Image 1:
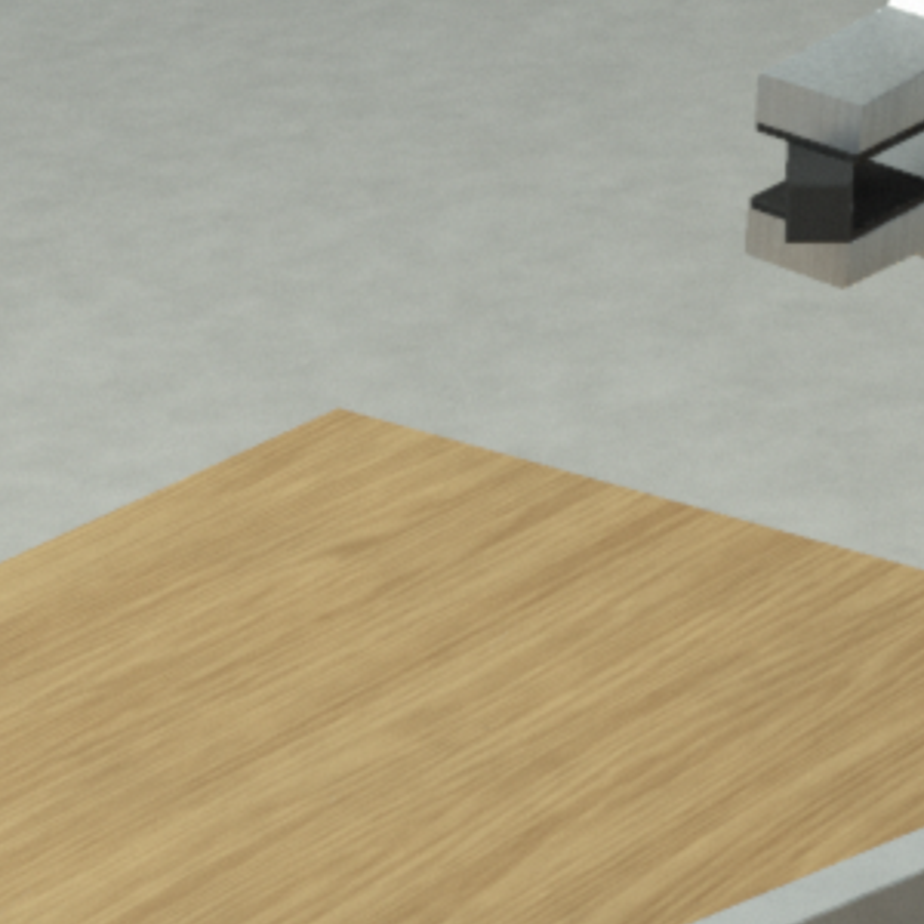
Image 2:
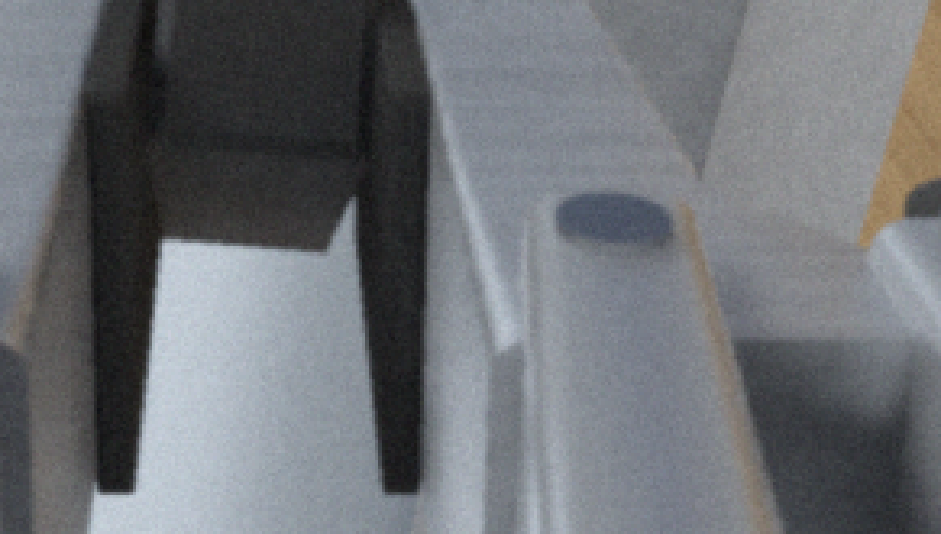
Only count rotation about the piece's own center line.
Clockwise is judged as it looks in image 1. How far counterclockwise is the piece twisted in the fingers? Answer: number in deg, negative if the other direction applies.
+4
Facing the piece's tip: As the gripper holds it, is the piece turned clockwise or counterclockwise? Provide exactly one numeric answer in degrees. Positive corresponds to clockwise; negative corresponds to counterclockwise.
-4
